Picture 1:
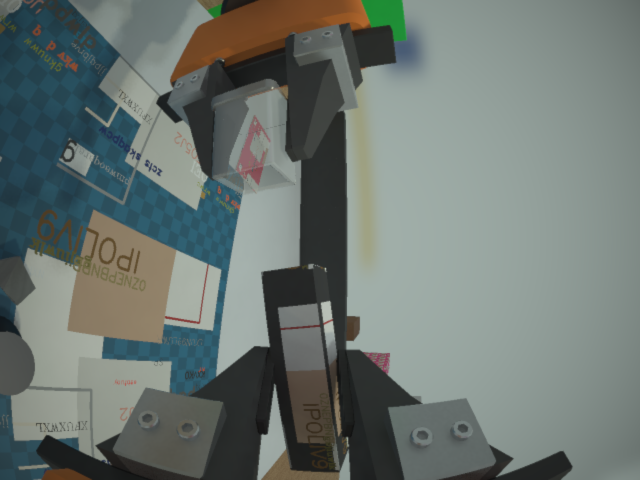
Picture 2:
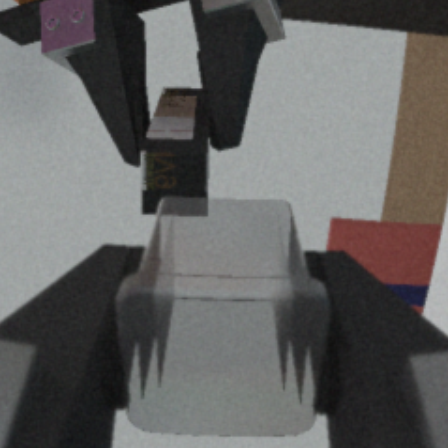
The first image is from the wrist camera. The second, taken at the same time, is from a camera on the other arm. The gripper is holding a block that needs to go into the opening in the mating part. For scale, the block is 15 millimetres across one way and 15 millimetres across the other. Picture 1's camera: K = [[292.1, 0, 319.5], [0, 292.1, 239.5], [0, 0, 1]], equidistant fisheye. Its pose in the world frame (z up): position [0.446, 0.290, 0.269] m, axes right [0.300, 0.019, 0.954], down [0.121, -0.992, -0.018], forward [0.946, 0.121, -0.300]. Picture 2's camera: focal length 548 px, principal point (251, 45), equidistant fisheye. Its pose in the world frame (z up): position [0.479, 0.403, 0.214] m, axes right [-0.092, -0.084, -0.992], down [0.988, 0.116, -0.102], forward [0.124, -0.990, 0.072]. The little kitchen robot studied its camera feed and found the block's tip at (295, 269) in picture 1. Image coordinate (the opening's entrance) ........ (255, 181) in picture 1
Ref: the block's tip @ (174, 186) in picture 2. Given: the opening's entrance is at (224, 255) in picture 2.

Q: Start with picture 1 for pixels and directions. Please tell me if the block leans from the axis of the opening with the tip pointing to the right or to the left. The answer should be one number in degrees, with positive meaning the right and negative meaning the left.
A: -1
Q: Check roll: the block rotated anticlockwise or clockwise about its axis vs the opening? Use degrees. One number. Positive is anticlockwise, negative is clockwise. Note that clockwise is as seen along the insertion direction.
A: 0
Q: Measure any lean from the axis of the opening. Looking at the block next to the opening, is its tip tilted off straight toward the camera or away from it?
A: Its tip is tilted off away from the camera.
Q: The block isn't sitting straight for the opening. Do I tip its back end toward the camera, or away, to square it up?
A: Away
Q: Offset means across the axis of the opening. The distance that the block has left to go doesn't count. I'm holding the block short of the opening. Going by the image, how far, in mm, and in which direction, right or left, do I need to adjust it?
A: 10.4 mm, left
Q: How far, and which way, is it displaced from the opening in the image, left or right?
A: 10.4 mm right
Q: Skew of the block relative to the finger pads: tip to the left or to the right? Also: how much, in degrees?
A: left, 9°
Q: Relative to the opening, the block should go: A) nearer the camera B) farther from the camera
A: B
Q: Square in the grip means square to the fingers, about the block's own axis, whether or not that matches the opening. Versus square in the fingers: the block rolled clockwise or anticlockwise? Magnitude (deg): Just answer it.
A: anticlockwise, 17°
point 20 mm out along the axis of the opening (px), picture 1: (258, 241)
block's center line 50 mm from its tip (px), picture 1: (316, 429)
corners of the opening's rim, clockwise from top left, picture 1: (220, 178), (268, 166), (288, 184), (245, 192)
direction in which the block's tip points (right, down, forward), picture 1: [-0.12, -0.97, 0.20]
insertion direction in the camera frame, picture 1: [-0.09, -0.98, 0.16]
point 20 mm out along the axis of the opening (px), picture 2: (225, 207)
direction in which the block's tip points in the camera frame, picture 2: [0.07, 0.16, -0.98]
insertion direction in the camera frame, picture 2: [0.03, 0.13, -0.99]
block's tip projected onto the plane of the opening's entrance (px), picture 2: (157, 250)
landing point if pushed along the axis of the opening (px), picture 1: (287, 173)
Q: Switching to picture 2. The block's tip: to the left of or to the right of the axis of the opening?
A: left
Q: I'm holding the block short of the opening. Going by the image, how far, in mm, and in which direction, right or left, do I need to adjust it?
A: 11.4 mm, right
